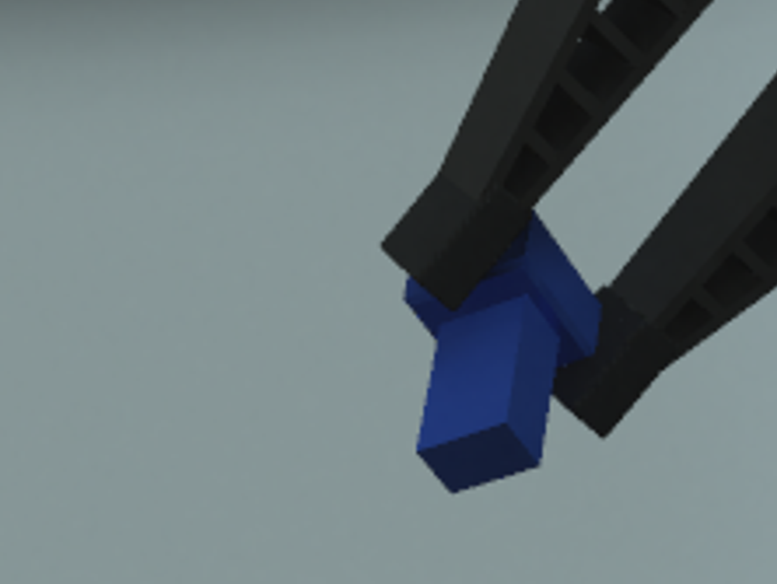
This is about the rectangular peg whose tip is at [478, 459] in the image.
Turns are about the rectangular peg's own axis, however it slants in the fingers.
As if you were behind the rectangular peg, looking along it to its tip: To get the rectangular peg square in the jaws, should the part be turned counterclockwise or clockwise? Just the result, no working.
Clockwise
